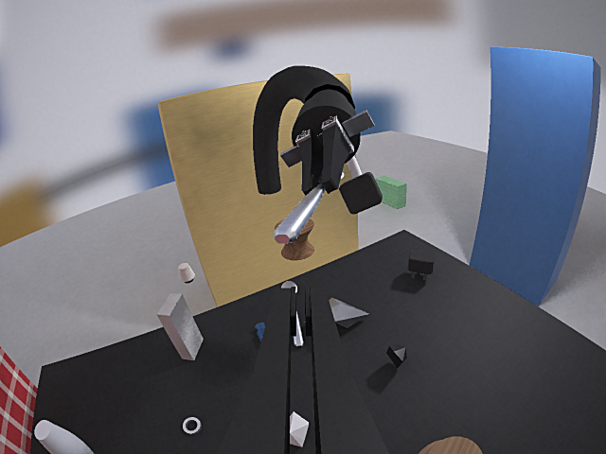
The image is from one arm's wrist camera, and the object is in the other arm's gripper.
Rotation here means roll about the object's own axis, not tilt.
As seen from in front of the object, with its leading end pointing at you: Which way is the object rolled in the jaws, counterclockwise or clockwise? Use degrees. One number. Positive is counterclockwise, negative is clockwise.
-18
